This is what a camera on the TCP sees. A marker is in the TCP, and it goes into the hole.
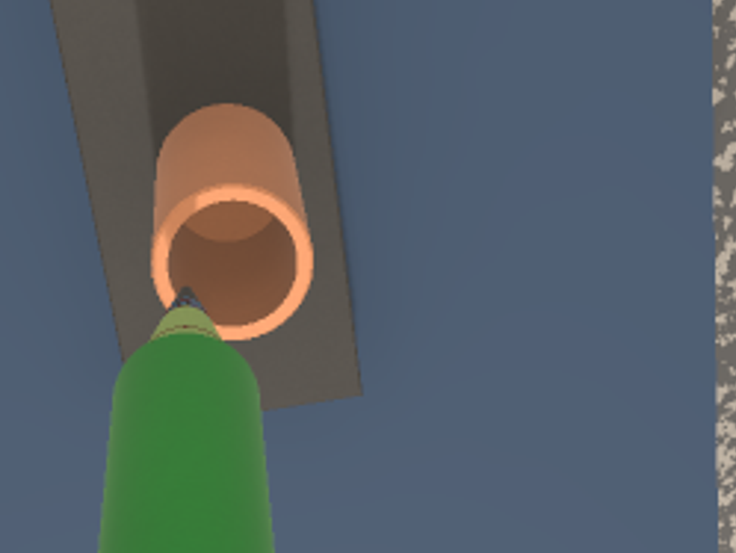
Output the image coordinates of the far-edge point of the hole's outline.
(234, 326)
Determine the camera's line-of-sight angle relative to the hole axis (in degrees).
19
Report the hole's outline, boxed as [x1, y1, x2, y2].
[167, 200, 297, 326]
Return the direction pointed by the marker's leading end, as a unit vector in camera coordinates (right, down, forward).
[0.00, -0.51, 0.86]
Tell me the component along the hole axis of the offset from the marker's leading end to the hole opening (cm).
0.06
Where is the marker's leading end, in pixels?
(186, 291)
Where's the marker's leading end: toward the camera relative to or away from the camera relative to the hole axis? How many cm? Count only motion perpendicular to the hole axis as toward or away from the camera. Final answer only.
0.30 cm away
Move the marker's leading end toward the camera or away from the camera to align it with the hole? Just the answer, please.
Toward
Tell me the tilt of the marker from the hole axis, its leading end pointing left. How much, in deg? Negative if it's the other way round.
0
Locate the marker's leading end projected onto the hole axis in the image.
(232, 266)
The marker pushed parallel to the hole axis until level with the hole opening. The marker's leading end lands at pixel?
(186, 290)
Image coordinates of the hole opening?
(232, 264)
